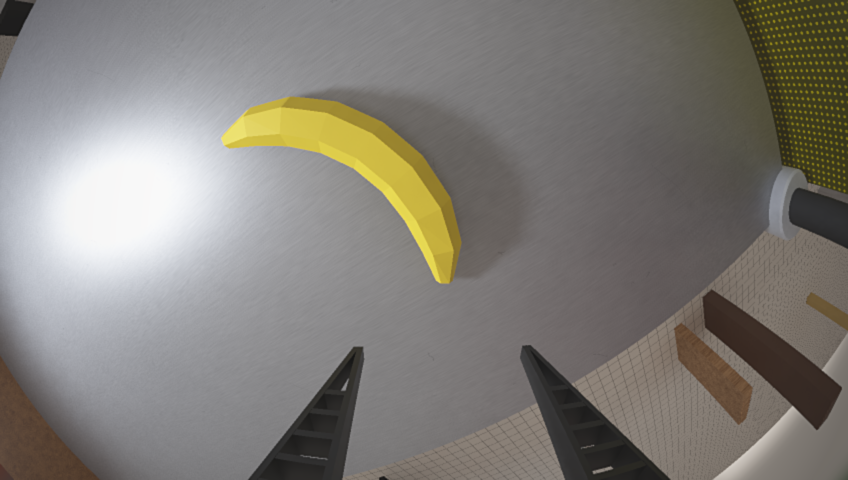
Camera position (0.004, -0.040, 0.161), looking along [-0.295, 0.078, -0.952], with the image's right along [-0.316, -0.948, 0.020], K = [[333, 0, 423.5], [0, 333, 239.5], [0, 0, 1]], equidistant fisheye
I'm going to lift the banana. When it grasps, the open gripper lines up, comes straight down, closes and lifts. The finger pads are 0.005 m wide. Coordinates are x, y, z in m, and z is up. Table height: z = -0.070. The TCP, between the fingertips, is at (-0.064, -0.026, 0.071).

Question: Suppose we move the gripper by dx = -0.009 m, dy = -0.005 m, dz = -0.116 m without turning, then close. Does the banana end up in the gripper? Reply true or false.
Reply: false

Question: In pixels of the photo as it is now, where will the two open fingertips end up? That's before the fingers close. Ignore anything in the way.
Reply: (401, 253) and (482, 254)

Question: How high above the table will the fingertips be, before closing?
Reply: 0.025 m

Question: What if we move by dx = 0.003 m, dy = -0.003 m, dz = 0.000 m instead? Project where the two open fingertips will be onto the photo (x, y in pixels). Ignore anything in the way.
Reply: (368, 344) and (527, 343)

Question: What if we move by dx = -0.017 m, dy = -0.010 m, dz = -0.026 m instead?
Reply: (410, 341) and (533, 338)

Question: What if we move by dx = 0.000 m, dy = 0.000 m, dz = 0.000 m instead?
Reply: (363, 352) and (520, 351)

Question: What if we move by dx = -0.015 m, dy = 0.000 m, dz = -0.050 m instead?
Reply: (389, 314) and (499, 314)

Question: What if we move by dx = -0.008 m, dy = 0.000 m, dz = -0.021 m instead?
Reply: (378, 336) and (510, 335)

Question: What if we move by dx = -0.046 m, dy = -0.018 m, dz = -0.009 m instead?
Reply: (451, 408) and (568, 398)

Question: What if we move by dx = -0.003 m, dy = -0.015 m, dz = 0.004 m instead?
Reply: (408, 356) and (565, 350)

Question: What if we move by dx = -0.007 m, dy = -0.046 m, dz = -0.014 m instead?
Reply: (493, 310) and (617, 304)
